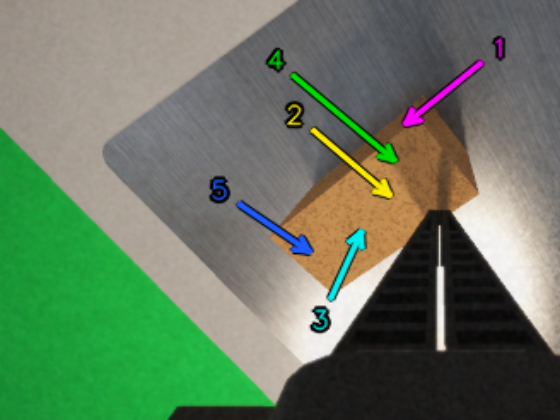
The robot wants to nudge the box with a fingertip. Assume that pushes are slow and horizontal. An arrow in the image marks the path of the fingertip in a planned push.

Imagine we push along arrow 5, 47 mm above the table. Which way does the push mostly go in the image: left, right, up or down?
right

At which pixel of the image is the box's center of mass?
(380, 189)

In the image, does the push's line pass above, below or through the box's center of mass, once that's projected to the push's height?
Below it

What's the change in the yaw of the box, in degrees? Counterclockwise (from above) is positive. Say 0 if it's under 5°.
21
